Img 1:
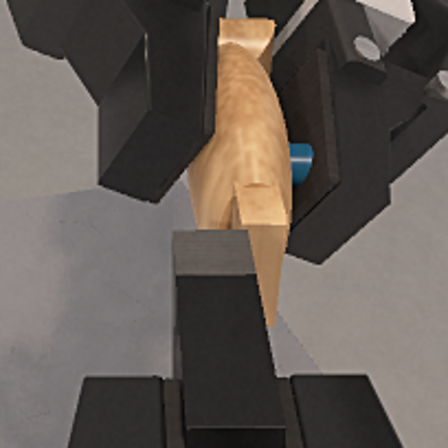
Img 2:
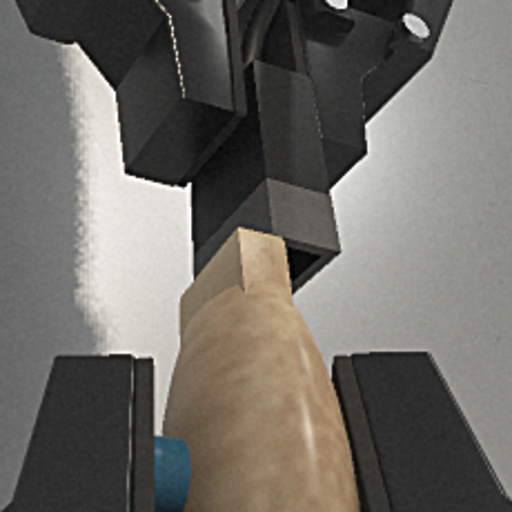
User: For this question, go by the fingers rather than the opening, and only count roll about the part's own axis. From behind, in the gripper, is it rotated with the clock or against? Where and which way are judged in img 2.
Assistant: with
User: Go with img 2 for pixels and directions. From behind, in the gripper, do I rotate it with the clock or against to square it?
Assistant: against
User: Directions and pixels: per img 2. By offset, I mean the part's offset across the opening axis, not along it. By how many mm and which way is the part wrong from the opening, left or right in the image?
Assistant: 3.9 mm left
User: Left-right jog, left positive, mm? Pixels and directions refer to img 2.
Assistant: -3.9 mm
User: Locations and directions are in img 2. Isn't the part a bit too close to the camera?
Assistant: Yes
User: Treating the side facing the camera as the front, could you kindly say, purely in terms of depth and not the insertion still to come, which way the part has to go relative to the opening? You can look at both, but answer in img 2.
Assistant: Toward the back
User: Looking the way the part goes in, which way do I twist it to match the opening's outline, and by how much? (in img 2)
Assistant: Clockwise, 2°
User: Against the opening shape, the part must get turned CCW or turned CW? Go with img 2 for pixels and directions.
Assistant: CW
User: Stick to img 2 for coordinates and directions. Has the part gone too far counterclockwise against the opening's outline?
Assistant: Yes
